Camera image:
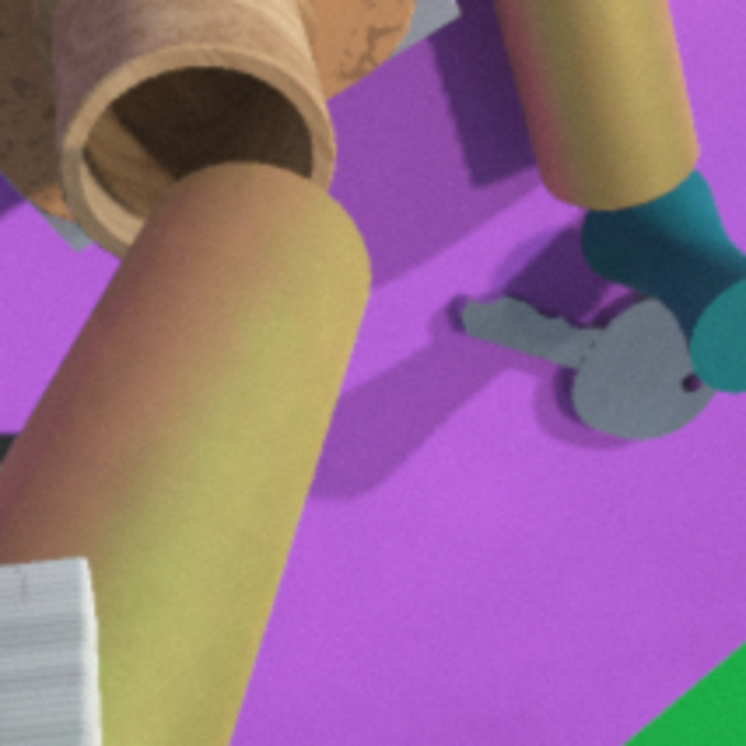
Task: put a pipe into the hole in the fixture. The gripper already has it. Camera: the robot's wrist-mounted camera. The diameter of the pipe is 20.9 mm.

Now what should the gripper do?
Swing the pipe's rear end 17.6° to the right and 11.5° further from the camera, pivoting on its tip. Move the pipe 3 mm to the left and 2 mm nearer to the camera. Then slide it straight in.
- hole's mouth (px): x=197, y=166
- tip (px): x=253, y=268
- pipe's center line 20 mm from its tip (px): x=199, y=388
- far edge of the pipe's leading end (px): x=264, y=368
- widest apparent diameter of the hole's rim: 234 px
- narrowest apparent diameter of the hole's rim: 191 px
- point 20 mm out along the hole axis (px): x=218, y=296
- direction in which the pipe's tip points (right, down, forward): [0.29, -0.43, 0.85]
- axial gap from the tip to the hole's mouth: 15 mm
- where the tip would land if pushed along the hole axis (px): x=234, y=174
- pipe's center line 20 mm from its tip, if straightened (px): x=283, y=422
